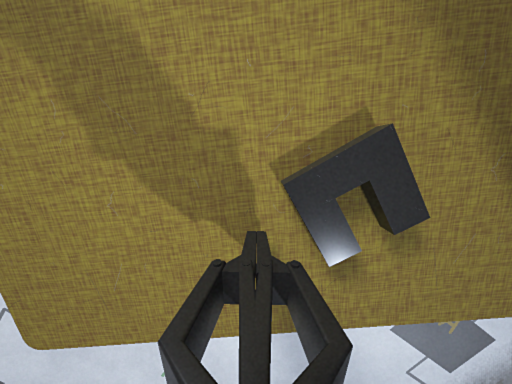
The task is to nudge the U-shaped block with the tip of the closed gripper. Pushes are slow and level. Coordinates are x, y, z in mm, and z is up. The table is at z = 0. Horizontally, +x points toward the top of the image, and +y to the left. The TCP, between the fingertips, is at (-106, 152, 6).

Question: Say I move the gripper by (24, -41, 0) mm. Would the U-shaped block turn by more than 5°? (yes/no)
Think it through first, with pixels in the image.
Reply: The push goes from (256, 244) to (315, 213).
In the image, it goes mostly right.
The center of mass is at (350, 194).
The push's line passes through the center of mass.
Pushing right, through the center of mass, slides it with almost no turn.
Answer: no
